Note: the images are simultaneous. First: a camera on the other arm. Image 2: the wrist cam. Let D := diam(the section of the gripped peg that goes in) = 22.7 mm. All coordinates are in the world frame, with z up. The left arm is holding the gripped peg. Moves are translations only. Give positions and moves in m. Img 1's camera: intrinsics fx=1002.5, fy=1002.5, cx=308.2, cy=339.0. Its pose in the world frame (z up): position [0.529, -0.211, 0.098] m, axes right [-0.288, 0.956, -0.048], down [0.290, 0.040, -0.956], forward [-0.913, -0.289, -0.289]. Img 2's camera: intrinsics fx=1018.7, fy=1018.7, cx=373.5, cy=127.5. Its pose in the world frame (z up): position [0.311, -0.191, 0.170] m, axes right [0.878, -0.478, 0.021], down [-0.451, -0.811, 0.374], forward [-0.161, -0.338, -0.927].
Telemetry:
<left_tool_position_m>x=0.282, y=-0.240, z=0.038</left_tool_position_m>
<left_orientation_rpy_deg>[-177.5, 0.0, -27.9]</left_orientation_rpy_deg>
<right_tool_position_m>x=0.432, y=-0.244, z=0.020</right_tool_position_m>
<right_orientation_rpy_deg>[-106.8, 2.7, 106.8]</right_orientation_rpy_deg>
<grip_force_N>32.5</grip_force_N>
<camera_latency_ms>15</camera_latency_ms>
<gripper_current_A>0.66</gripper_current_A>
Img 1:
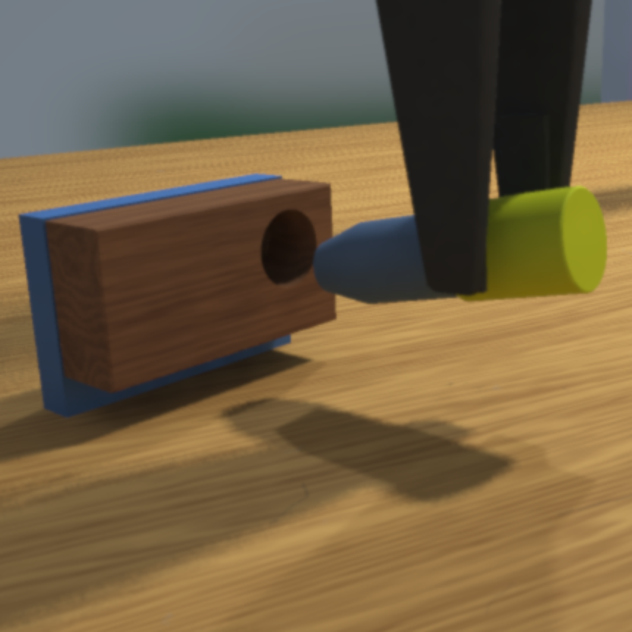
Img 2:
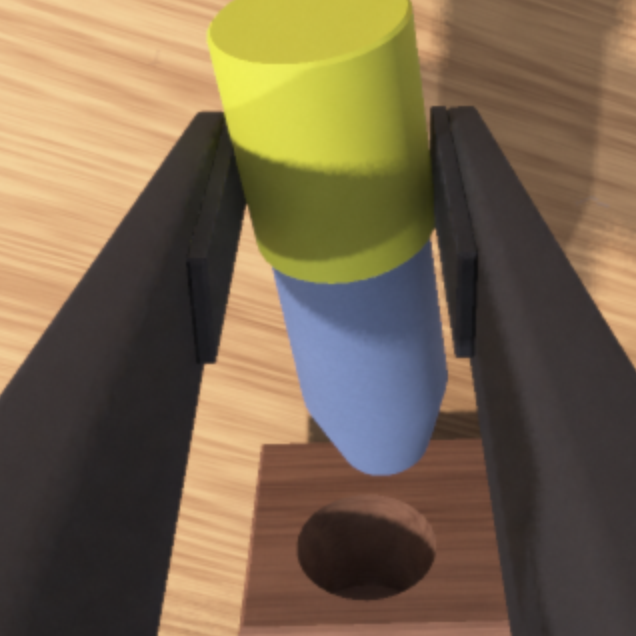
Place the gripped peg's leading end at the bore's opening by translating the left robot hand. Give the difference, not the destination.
x=-0.012, y=-0.016, z=0.003
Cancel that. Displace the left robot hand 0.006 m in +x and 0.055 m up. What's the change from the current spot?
x=0.006, y=0.000, z=0.055
